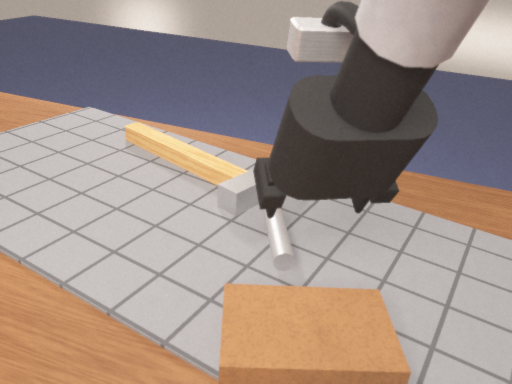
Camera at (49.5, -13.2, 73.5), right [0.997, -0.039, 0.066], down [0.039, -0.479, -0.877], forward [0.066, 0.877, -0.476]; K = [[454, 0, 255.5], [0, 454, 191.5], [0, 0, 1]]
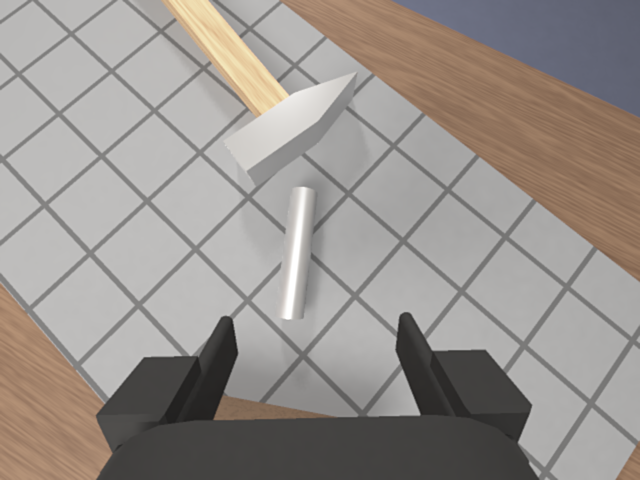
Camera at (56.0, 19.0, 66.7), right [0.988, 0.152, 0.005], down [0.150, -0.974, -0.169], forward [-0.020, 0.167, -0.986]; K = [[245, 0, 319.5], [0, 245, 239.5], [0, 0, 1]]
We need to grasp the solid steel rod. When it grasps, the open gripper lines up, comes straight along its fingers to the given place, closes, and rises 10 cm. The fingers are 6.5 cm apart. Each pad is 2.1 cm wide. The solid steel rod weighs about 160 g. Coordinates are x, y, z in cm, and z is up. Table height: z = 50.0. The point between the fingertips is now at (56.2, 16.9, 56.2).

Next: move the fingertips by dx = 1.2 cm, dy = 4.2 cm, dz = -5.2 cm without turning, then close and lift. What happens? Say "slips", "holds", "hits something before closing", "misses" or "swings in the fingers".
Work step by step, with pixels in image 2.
Open fingertips: (295, 253) and (396, 251)
Their height above the table: 1.0 cm
Way in: a finger hits the solid steel rod at (290, 277).
Answer: hits something before closing

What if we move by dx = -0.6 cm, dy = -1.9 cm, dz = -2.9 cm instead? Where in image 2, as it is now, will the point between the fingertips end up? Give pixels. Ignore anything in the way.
(299, 358)

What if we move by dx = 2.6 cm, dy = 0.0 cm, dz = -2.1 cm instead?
(369, 333)
